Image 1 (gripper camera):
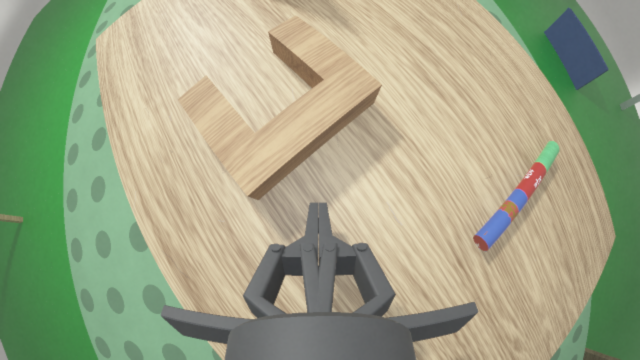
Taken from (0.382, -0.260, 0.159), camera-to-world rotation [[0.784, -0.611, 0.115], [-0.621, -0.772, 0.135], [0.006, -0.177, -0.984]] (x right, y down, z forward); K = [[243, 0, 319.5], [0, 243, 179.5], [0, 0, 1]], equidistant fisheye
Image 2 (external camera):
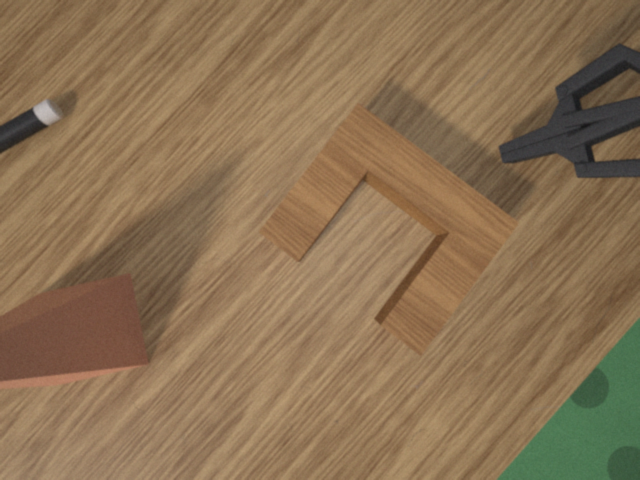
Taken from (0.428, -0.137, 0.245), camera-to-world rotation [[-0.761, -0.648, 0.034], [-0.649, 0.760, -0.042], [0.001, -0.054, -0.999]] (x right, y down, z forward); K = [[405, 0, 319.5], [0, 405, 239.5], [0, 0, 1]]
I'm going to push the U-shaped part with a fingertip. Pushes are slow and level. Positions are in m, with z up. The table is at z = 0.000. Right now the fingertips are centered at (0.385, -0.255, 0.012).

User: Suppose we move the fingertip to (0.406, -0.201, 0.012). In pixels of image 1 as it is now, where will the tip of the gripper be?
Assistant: (291, 128)

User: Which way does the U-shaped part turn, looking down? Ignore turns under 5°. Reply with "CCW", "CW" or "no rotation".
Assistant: no rotation
